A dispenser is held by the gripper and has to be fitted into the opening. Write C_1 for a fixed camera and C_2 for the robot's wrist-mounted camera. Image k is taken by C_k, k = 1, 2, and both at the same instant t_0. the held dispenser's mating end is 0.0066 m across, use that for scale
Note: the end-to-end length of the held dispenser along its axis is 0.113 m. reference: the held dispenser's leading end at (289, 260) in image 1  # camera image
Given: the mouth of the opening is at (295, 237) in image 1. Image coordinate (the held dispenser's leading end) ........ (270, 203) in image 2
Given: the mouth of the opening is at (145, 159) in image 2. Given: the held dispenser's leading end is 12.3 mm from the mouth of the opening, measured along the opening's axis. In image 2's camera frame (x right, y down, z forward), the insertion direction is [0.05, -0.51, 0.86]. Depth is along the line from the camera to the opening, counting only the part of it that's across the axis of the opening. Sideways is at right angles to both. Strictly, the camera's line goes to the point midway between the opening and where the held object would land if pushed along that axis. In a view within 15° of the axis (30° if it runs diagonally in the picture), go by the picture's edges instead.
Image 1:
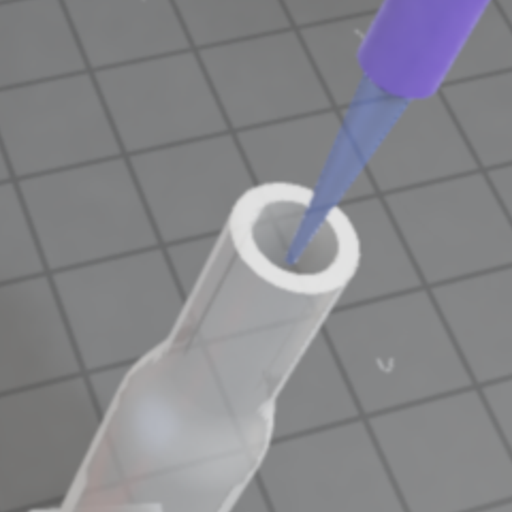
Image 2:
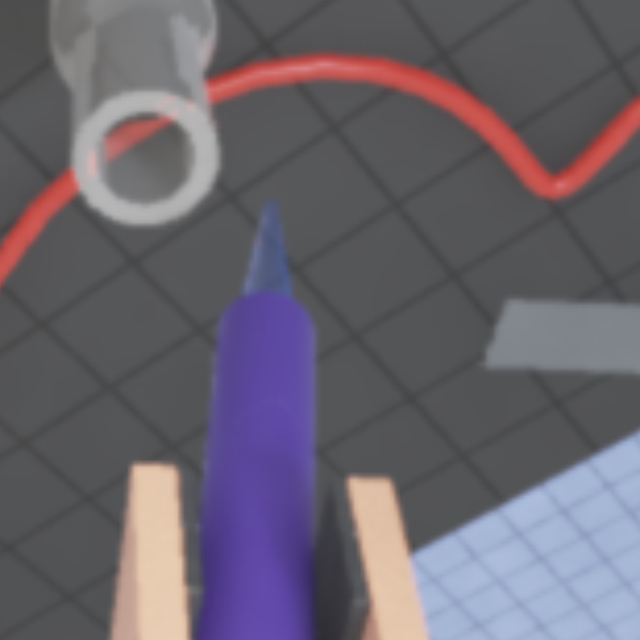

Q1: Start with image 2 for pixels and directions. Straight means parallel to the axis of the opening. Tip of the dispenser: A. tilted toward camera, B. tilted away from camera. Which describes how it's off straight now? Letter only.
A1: B
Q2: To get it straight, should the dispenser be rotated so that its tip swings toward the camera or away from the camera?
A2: Toward the camera
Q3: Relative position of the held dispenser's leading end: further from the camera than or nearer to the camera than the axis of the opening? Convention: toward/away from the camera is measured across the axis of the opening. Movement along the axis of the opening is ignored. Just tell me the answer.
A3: Further
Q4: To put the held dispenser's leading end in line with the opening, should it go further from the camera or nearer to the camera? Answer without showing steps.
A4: Nearer
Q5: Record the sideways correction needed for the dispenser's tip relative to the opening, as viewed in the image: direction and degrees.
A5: Left, 7°
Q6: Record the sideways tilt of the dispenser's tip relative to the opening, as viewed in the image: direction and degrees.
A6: Right, 7°
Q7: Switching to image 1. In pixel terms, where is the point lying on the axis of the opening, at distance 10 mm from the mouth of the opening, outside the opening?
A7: (319, 194)
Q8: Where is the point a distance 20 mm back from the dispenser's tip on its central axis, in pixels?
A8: (349, 154)
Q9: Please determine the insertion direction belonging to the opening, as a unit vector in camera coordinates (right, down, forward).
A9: [-0.27, 0.58, 0.77]
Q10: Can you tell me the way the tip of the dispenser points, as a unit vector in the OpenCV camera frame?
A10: [-0.31, 0.66, 0.69]
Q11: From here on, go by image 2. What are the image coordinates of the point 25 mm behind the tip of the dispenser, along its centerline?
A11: (266, 293)
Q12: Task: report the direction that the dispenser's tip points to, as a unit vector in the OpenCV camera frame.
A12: [0.18, -0.50, 0.85]
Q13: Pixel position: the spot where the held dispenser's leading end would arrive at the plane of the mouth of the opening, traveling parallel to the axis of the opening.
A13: (261, 165)
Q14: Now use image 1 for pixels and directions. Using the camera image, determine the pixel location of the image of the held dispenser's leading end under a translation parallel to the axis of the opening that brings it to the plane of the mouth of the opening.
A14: (260, 312)
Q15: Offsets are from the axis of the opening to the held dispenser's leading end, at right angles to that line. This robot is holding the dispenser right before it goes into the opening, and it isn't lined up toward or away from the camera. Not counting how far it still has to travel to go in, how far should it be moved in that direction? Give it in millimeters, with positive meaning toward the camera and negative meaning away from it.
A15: -15.4 mm
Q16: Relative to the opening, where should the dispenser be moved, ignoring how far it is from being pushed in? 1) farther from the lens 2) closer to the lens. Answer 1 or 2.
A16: 1
